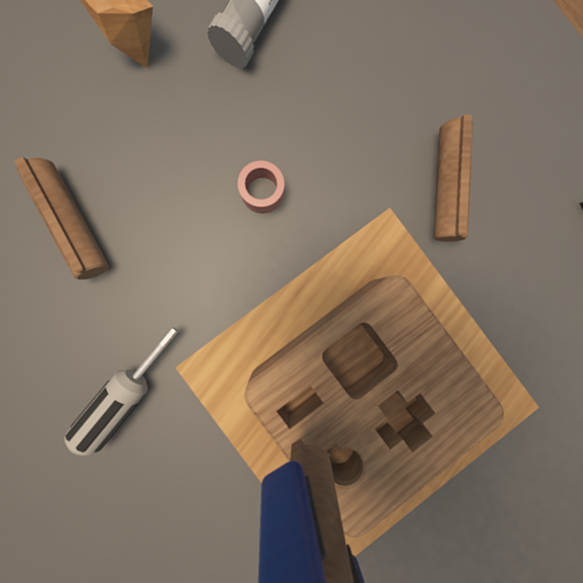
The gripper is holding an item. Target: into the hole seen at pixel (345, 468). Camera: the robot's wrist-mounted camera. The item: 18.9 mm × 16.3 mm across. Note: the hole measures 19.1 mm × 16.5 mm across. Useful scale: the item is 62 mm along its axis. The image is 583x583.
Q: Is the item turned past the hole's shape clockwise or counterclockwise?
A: clockwise
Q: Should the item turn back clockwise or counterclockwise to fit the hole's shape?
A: counterclockwise
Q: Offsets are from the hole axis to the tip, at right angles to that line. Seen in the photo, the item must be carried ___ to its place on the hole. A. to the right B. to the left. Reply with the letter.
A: A
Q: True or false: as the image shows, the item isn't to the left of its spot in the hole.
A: False
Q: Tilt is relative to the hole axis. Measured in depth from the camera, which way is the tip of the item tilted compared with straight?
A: Away from the camera
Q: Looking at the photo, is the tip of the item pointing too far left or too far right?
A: It's pointing too far right.
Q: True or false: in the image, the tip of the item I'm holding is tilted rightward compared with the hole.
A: True
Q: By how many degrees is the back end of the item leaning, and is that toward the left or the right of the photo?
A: 3°, toward the left.
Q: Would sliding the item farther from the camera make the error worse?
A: No
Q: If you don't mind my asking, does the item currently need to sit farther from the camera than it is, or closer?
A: farther
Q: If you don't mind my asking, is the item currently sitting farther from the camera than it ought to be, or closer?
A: closer
